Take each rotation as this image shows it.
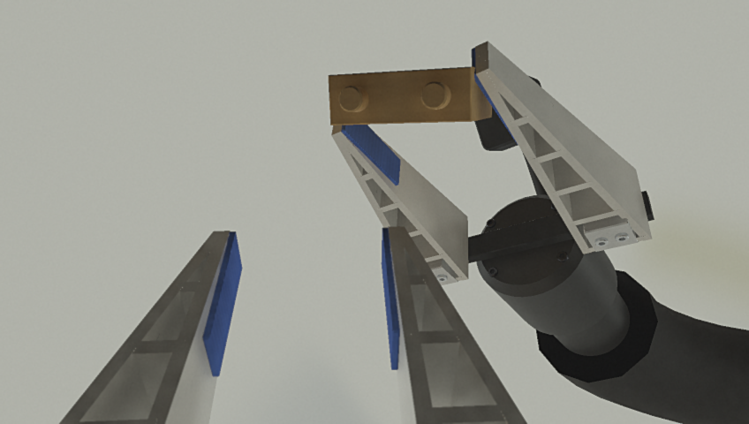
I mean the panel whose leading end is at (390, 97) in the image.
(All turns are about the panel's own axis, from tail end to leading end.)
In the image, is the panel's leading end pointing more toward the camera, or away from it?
Toward

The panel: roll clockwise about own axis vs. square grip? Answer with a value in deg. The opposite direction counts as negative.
19
